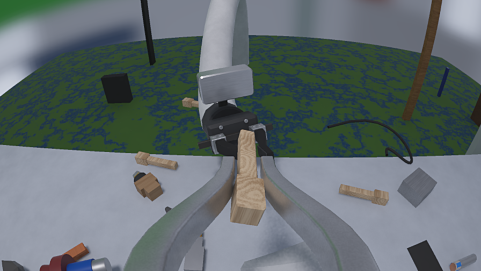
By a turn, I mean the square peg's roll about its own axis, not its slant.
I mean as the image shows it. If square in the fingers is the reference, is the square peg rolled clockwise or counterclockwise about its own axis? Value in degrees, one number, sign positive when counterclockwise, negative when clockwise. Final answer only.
-14

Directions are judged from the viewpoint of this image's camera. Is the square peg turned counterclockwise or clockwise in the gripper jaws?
clockwise

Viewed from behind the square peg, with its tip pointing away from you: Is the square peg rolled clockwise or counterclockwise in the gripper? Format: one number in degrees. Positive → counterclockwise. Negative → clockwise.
-14
